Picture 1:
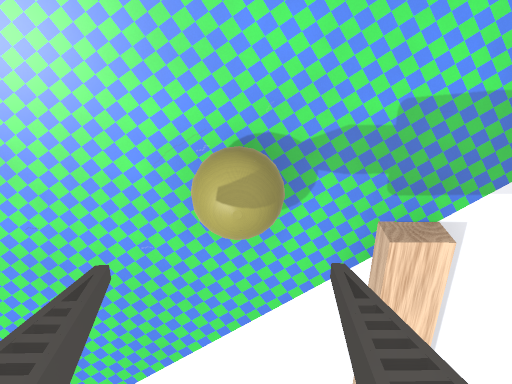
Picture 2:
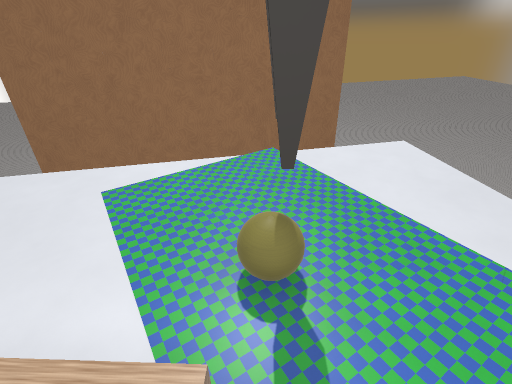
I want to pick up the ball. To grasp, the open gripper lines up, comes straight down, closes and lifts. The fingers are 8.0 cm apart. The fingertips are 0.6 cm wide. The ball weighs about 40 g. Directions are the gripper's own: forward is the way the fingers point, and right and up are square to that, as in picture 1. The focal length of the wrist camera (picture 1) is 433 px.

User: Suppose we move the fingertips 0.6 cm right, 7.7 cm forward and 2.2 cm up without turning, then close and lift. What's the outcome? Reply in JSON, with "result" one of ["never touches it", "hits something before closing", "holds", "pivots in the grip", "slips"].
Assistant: {"result": "never touches it"}
